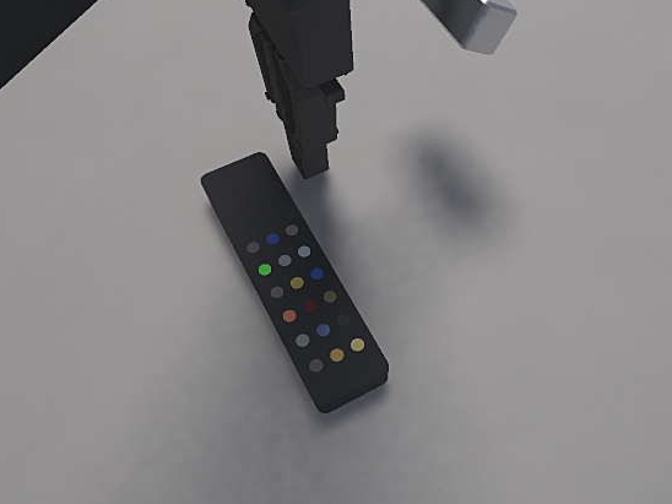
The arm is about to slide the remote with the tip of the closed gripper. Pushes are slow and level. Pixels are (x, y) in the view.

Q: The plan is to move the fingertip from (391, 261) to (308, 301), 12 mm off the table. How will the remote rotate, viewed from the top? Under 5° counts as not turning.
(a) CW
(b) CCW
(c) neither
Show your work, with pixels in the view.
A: In the view, it goes mostly left.
The center of mass is at (290, 273).
The push's line passes below the center of mass.
Pushing left, below the center of mass, turns it clockwise.
Answer: a
